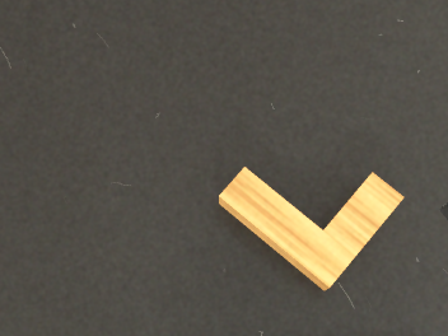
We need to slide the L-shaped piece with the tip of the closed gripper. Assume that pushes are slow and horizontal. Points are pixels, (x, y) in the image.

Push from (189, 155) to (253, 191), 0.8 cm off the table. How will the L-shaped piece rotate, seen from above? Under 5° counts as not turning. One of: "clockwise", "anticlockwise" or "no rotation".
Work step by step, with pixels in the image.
In the image, it goes mostly right.
The center of mass is at (312, 224).
The push's line passes through the center of mass.
Pushing right, through the center of mass, slides it with almost no turn.
Answer: no rotation
